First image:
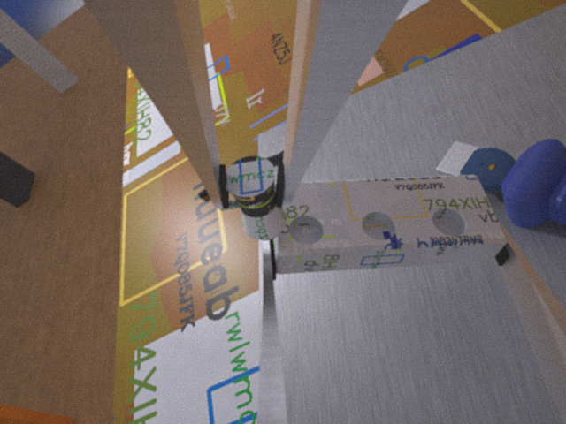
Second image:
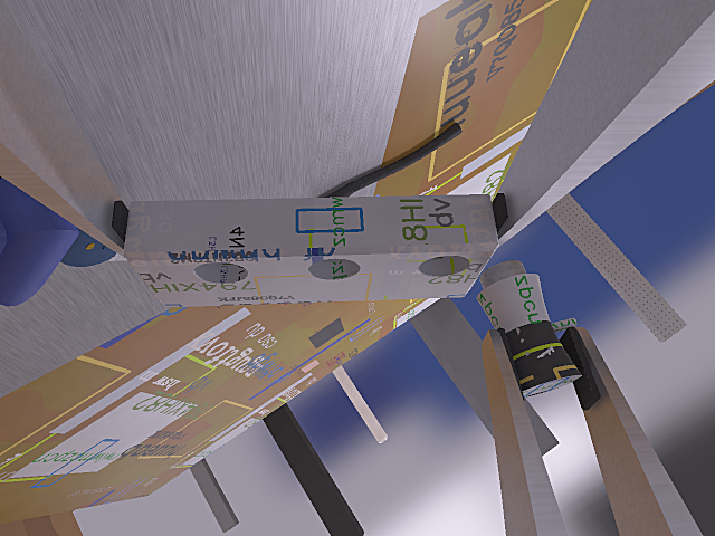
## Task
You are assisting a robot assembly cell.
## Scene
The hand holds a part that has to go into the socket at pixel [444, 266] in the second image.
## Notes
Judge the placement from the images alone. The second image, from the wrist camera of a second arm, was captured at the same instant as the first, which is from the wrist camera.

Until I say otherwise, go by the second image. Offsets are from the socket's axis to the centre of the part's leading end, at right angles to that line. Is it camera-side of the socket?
No.

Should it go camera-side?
Yes.

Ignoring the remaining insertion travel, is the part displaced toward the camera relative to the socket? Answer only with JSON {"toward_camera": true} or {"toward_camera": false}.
{"toward_camera": false}

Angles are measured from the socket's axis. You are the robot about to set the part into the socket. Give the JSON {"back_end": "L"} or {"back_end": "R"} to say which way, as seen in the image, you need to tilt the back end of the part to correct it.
{"back_end": "L"}

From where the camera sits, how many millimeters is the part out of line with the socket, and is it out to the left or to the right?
15.2 mm, to the right

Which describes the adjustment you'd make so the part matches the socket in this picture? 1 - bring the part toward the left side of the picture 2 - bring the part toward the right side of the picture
1

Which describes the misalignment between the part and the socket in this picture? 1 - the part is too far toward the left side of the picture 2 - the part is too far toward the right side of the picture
2
